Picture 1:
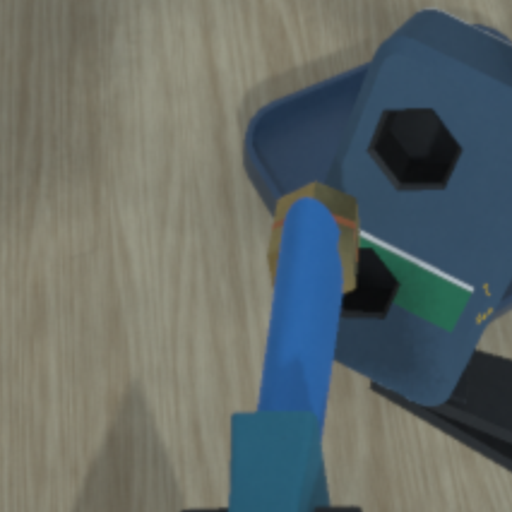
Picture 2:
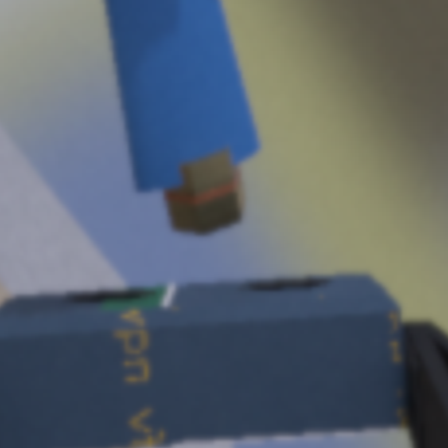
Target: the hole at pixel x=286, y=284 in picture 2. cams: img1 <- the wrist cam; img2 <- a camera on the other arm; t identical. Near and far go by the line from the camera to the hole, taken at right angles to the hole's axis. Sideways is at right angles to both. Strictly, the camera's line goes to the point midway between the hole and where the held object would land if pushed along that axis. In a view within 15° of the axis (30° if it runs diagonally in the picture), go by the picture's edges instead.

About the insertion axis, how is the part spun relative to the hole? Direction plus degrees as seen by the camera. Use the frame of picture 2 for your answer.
CCW 21°

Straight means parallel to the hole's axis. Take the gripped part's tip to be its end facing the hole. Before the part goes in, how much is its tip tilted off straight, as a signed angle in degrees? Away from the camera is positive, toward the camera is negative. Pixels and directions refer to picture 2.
+20°

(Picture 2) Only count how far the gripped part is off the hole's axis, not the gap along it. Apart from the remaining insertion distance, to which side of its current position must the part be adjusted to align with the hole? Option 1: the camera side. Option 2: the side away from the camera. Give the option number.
1

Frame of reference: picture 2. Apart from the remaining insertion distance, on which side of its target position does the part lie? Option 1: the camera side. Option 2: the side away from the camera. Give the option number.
2

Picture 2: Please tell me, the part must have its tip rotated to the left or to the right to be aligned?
To the left.

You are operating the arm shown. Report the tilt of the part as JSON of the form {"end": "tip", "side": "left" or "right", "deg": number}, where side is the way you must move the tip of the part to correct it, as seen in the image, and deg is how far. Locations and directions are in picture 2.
{"end": "tip", "side": "left", "deg": 8}

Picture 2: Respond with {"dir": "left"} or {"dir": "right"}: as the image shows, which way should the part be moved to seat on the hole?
{"dir": "right"}

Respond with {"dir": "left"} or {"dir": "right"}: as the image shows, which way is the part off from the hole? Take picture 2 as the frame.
{"dir": "left"}

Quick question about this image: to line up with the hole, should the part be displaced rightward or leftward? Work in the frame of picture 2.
It should be displaced rightward.
